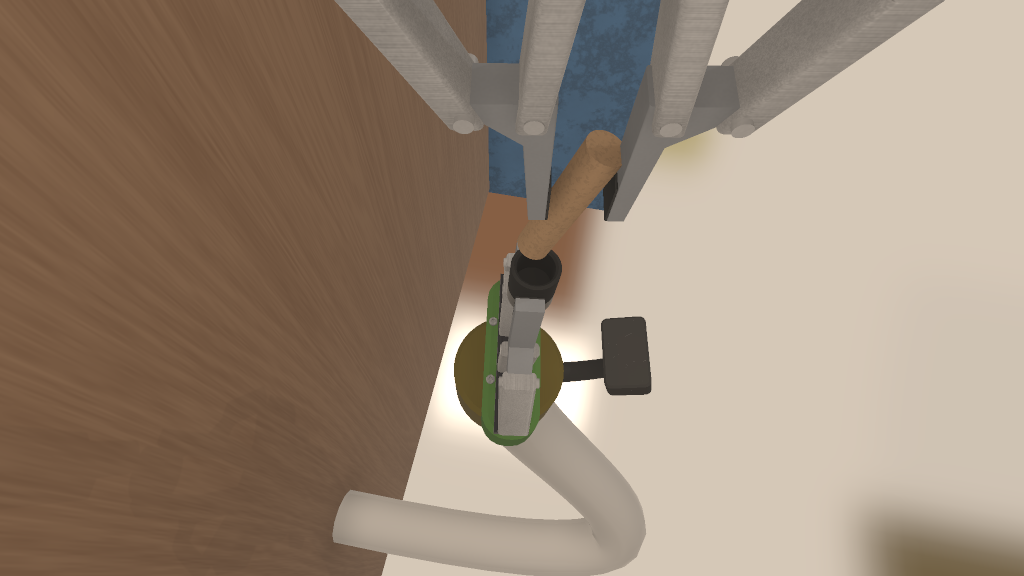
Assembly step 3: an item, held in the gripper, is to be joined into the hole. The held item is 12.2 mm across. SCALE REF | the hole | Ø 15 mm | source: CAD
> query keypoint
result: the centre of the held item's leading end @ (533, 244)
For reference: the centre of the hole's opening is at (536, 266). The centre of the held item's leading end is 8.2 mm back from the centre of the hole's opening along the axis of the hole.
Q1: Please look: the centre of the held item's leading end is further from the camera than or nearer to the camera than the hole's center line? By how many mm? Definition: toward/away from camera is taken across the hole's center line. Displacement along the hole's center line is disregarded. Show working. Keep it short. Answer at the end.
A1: Tip at (533, 244), hole at (536, 266)
Gap along the axis ≈ 8.2 mm
Pushed straight in, it lands at (530, 255)
Its miss has a component of 8.9 px further from the camera
Scale that way ≈ 2.33 px/mm
Offset = 8.9 / 2.33 = 3.8 mm
Answer: 3.8 mm further
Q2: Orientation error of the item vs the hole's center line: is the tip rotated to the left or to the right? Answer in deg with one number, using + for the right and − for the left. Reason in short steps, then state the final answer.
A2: Tip at (533, 244)
50 mm back along its center line: (600, 156)
If it were straight, that would be at (553, 149)
The difference has a component of 47.5 px to the right
At about 3.72 px/mm, that's 47.5 / 3.72 = 12.8 mm
Its back end leans asin(12.8 / 50) = 15° that way, so its tip points to the left
Answer: -15
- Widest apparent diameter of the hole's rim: 40 px
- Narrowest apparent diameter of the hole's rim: 35 px
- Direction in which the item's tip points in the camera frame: [-0.32, 0.40, 0.86]
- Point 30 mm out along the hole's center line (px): (547, 221)
